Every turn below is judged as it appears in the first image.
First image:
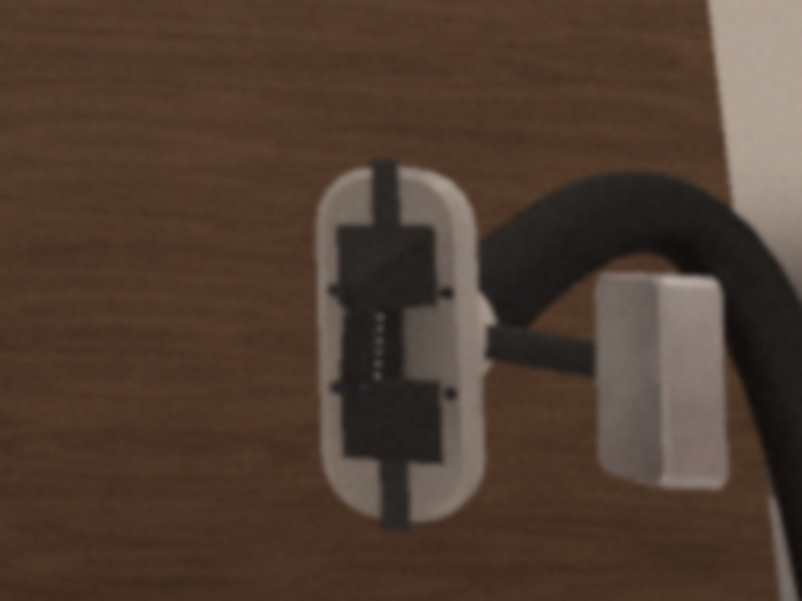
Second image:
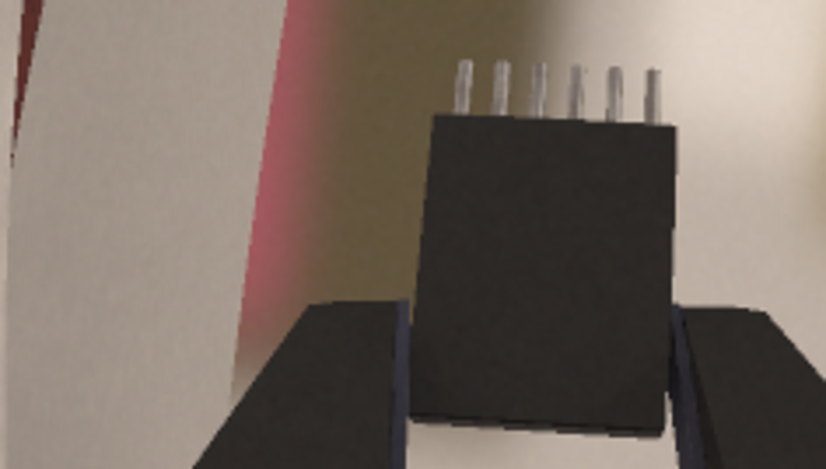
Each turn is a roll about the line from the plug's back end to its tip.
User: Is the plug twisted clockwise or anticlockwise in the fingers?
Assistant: Clockwise

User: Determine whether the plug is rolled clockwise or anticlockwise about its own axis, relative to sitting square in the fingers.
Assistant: Clockwise
